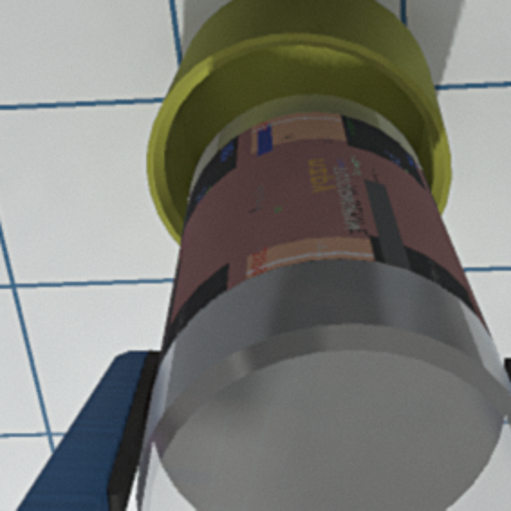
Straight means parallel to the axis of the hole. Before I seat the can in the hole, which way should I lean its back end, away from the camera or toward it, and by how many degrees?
Away from the camera, by 5 degrees.
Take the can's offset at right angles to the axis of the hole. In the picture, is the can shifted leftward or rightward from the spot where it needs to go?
It's shifted rightward.
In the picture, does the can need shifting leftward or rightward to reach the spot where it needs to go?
It needs shifting leftward.
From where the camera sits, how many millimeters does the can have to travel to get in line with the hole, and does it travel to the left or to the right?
2.5 mm, to the left
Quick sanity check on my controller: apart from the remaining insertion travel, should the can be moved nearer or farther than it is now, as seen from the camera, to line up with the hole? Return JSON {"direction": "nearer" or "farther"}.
{"direction": "nearer"}
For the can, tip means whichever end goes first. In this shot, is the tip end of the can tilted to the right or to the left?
It's tilted to the left.
